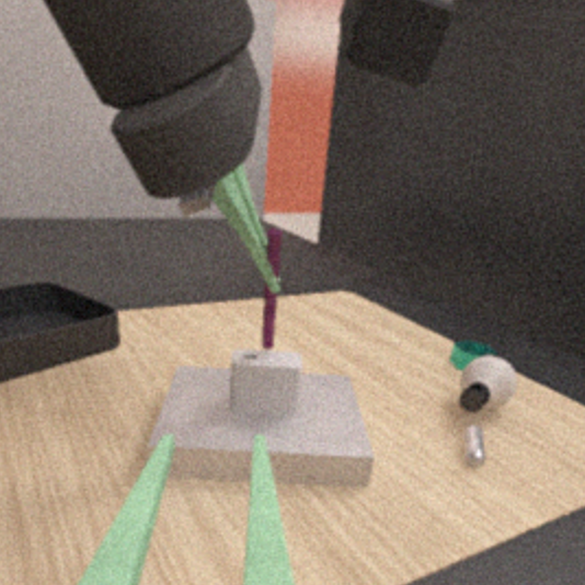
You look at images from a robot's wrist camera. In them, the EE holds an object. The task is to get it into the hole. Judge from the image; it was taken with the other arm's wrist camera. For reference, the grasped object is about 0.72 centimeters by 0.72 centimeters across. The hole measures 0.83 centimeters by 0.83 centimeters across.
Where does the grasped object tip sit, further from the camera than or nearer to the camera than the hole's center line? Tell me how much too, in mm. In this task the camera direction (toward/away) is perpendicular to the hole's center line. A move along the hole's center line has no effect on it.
Can't tell exactly from this view: probably between 6.0 mm further and 19.0 mm further. I'd look again from closer, or from another side.

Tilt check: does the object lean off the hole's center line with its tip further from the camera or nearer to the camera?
Further

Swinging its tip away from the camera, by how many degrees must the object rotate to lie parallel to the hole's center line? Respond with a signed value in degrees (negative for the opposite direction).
-20

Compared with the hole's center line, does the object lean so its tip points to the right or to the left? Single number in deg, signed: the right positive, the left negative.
+1

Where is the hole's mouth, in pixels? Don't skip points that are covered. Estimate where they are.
(250, 356)

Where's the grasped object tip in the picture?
(267, 345)

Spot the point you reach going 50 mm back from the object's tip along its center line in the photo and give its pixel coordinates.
(272, 275)

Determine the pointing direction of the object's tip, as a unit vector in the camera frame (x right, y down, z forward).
[-0.07, 0.67, 0.74]

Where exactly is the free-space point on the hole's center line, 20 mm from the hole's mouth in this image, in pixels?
(252, 324)

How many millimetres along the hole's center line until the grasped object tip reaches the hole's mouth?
4.0 mm

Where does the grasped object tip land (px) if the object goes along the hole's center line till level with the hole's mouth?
(267, 352)

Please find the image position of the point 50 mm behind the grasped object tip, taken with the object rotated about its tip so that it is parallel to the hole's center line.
(273, 261)
